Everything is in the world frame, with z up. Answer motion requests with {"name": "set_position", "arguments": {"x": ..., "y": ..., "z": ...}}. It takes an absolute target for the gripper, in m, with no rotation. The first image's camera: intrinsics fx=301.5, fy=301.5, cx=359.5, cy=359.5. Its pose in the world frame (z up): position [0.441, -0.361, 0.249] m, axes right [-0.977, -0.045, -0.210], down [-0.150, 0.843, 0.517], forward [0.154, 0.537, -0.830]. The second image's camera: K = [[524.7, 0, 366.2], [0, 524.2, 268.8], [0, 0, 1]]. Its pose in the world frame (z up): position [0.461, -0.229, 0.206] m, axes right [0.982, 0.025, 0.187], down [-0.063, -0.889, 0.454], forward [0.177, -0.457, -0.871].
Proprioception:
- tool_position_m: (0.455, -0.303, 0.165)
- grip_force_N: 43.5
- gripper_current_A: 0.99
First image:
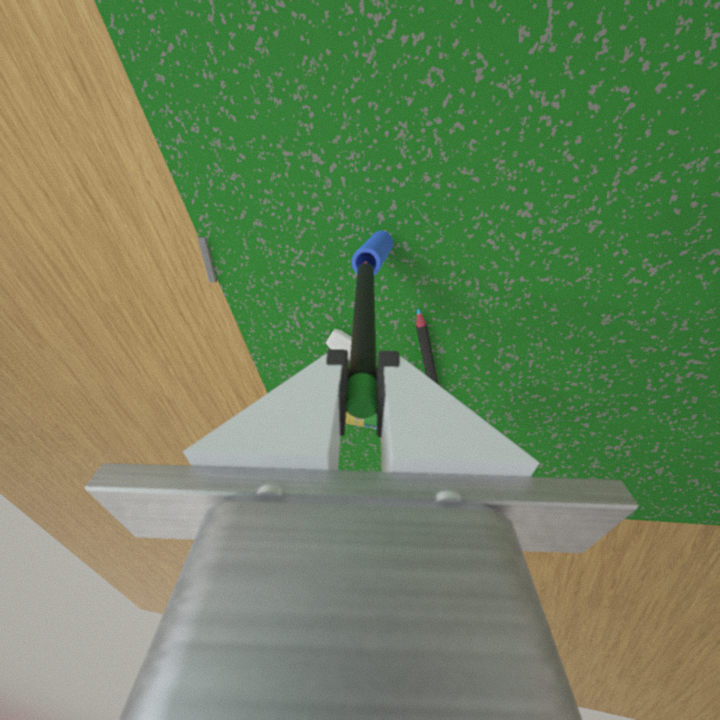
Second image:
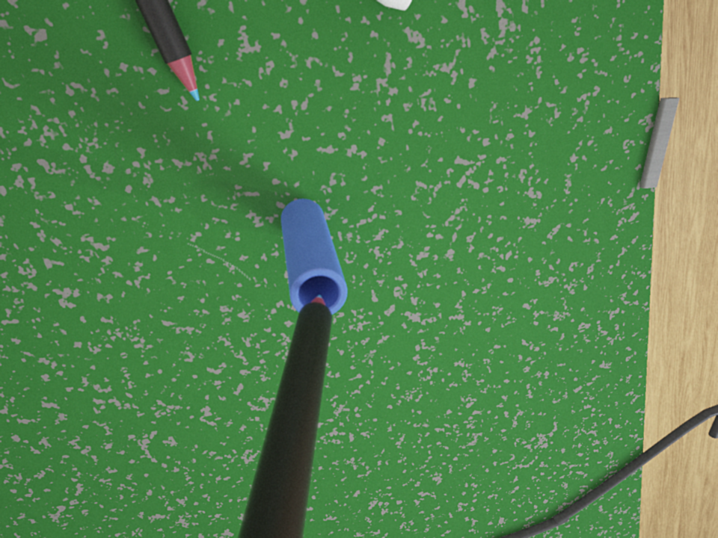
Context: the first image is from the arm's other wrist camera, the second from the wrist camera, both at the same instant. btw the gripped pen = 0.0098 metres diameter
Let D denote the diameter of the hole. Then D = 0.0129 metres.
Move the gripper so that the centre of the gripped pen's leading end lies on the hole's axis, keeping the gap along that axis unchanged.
{"name": "set_position", "arguments": {"x": 0.455, "y": -0.302, "z": 0.165}}
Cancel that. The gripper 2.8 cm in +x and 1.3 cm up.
{"name": "set_position", "arguments": {"x": 0.483, "y": -0.303, "z": 0.178}}
